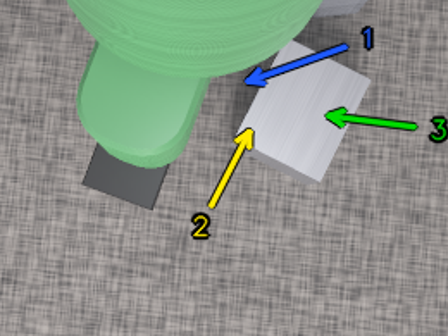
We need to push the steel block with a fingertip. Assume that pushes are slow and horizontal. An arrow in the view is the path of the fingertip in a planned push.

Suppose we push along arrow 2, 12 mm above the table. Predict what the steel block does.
It slides, and turns clockwise by about 15° (seen from above).

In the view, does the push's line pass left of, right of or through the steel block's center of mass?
Left of it

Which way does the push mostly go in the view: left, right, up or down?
up
